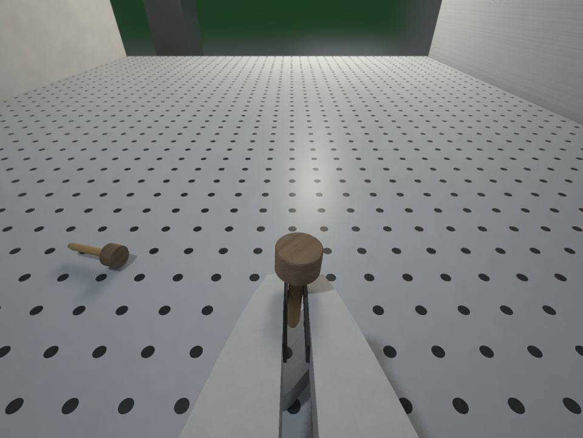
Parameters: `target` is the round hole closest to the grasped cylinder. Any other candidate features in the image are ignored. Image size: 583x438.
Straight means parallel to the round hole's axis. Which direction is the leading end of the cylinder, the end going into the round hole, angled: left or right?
left
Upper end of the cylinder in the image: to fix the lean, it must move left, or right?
left
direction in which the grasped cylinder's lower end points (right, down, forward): [-0.05, 0.79, 0.61]
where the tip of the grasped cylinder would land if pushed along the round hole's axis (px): [292, 355]
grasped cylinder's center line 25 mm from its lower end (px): [295, 290]
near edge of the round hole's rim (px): [286, 358]
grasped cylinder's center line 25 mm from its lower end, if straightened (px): [292, 290]
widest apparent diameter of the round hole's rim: 13 px
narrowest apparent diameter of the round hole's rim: 12 px
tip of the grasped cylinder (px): [292, 323]
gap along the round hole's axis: 29 mm
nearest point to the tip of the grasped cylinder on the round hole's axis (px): [285, 321]
